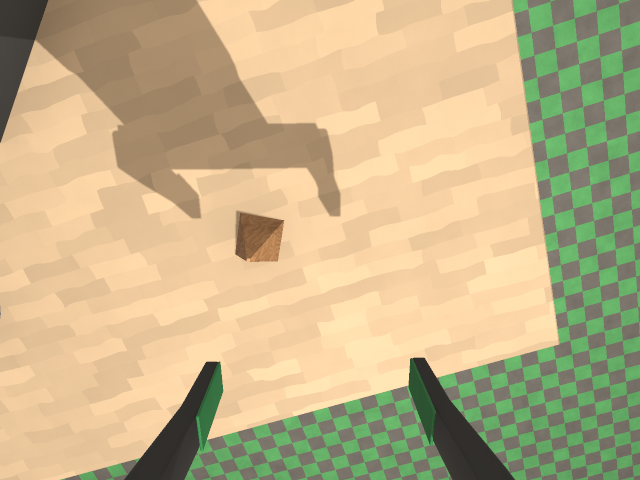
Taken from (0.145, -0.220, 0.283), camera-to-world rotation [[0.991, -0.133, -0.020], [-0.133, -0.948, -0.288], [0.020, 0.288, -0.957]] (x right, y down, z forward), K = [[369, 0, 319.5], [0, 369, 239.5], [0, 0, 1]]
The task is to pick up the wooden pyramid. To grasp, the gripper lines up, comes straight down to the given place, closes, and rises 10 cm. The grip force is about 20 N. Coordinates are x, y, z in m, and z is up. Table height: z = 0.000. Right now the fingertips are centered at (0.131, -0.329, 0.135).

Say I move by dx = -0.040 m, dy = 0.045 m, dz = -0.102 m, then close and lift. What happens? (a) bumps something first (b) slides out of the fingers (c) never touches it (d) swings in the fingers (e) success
e

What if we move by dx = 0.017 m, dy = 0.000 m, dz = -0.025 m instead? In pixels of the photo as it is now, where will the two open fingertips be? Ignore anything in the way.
(265, 341) and (429, 338)

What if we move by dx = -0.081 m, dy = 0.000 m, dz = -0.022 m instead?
(81, 369) and (248, 365)
